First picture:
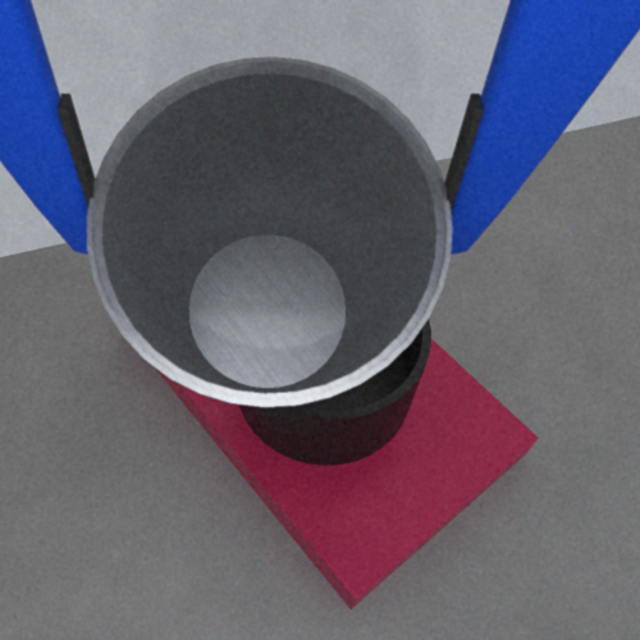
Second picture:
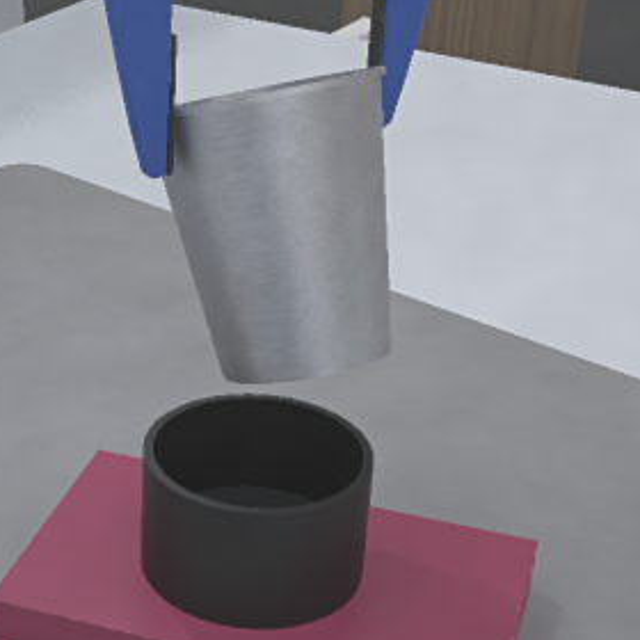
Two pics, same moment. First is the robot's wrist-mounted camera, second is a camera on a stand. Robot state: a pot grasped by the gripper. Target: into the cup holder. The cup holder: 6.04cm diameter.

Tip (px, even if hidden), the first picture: [267, 310]
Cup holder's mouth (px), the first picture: [330, 327]
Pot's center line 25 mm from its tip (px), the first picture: [268, 290]
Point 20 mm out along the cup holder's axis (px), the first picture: [335, 292]
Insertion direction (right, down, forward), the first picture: [0.00, 0.53, 0.85]
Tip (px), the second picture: [306, 362]
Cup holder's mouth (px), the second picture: [257, 450]
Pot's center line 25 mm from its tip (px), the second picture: [292, 278]
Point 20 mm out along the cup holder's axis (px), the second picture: [261, 389]
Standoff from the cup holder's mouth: 20.1 mm
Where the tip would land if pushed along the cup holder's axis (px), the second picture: [302, 421]
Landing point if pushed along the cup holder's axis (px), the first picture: [267, 344]
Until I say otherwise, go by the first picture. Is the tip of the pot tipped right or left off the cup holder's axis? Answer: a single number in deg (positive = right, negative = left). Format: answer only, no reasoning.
-2
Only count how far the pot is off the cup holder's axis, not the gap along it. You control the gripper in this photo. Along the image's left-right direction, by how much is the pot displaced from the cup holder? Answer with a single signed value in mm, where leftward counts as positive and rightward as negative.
+20.3 mm
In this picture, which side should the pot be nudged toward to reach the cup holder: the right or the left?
It should be nudged toward the right.
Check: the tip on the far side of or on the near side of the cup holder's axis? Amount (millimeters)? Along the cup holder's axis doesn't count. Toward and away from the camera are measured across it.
8.3 mm to the near side
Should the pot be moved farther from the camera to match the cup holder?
Yes
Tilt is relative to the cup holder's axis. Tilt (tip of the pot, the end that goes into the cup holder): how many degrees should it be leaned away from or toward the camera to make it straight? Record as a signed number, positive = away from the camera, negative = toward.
-21°
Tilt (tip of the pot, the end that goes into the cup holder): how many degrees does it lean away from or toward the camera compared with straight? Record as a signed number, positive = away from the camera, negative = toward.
21°
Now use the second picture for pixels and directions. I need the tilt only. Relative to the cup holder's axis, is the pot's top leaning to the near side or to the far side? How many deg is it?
17° to the far side
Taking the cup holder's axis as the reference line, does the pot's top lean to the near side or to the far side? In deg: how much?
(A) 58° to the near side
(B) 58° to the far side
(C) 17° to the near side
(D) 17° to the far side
D
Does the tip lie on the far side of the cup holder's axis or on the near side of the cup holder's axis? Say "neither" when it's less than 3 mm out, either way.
Far side
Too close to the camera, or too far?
Too far.
